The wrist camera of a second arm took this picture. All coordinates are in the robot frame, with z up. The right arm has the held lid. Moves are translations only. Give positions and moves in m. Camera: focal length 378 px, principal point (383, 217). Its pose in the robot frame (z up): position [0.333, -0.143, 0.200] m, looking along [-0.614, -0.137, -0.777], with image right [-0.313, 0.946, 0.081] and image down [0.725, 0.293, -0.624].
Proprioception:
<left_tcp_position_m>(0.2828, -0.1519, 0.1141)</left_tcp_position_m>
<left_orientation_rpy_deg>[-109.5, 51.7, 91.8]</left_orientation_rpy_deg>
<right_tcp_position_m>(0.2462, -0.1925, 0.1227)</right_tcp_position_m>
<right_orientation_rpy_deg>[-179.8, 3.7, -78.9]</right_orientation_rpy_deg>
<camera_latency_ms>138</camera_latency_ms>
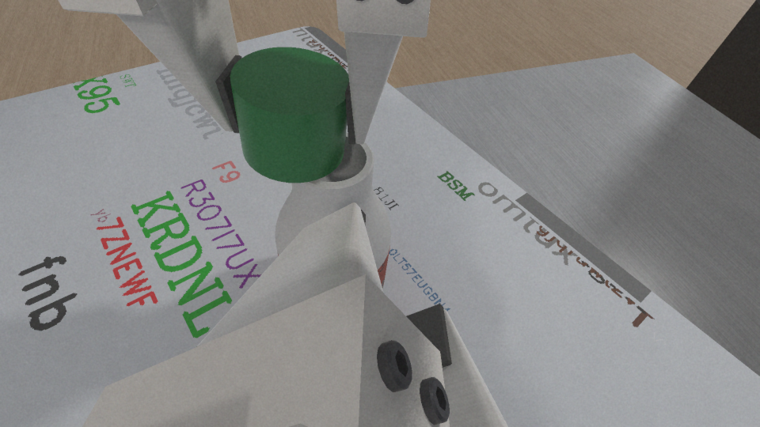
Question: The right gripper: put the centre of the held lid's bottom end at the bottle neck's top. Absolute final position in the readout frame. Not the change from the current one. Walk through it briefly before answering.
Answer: Now at (0.2462, -0.1925, 0.1227)
Move by (-0.0021, 0.0121, -0.0015)
x: 0.2462 - 0.0021 = 0.2441
y: -0.1925 + 0.0121 = -0.1804
z: 0.1227 - 0.0015 = 0.1212
Final answer: (0.2441, -0.1804, 0.1212)
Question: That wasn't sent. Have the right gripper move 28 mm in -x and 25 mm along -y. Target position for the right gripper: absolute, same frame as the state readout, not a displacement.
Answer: (0.2182, -0.2175, 0.1227)
